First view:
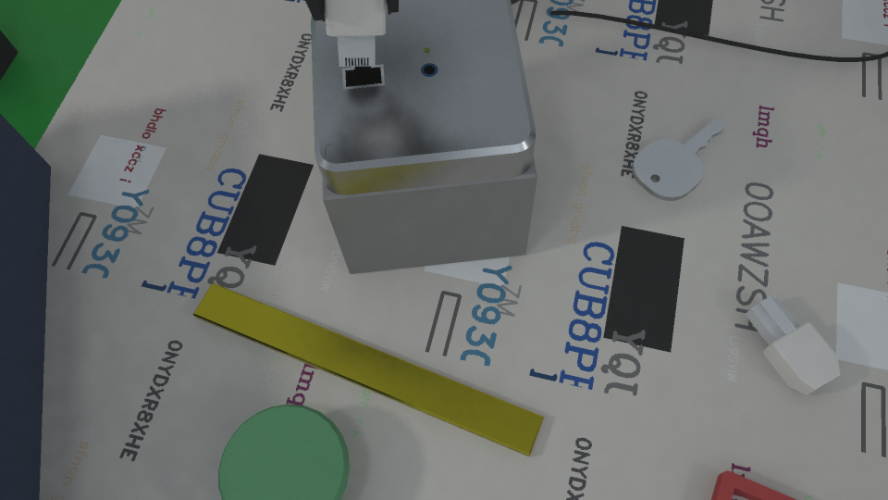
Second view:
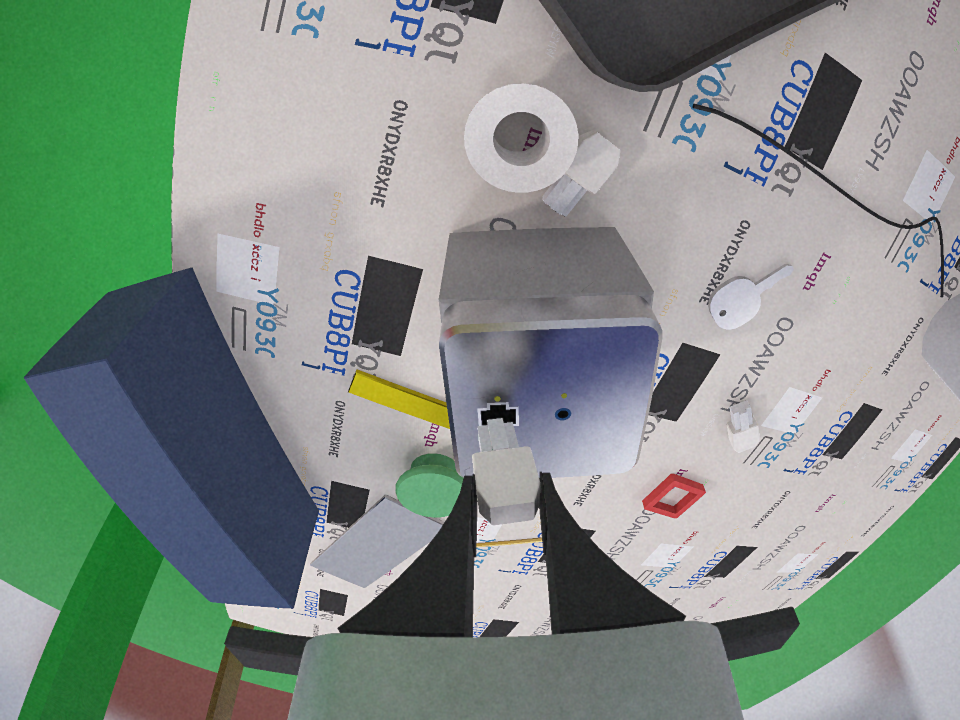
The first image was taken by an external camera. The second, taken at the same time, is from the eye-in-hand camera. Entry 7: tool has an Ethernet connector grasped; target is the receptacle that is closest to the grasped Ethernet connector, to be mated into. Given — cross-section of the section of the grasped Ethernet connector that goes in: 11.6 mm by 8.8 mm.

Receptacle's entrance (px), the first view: (363, 76)
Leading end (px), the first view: (356, 59)
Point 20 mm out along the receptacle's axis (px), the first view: (354, 34)
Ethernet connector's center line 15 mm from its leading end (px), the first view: (355, 23)
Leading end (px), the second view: (495, 431)
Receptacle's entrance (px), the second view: (498, 417)
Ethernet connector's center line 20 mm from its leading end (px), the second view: (504, 473)
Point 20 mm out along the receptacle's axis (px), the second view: (499, 460)
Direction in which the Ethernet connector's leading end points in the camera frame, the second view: [-0.11, -0.52, 0.85]
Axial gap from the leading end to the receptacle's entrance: 8 mm
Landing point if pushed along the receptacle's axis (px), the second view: (495, 415)
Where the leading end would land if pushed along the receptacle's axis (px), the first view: (360, 75)

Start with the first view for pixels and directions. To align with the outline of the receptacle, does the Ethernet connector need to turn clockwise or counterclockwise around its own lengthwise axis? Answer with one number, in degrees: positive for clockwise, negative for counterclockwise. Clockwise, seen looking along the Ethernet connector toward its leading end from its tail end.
0

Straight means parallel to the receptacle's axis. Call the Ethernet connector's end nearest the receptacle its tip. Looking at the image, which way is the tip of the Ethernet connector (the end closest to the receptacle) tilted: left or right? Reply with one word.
left

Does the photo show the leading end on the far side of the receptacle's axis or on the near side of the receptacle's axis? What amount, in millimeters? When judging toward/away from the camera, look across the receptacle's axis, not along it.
1 mm to the far side

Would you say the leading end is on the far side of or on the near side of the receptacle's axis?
Far side

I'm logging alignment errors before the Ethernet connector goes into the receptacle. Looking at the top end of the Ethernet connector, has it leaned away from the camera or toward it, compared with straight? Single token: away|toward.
away

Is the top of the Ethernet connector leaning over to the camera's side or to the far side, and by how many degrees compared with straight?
To the far side, 3 degrees.

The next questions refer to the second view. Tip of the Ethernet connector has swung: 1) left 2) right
1

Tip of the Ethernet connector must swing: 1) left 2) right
2
